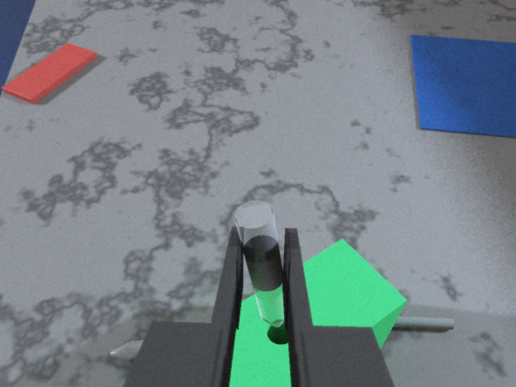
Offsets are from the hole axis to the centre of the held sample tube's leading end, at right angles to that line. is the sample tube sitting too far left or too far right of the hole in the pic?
too far left
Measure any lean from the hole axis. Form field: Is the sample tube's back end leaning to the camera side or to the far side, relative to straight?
The back end leans 3° to the far side.
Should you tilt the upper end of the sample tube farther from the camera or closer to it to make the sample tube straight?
closer
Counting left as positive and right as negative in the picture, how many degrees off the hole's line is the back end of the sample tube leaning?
8°
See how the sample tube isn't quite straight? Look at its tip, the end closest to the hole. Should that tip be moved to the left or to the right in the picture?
Left
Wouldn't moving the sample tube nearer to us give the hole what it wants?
No
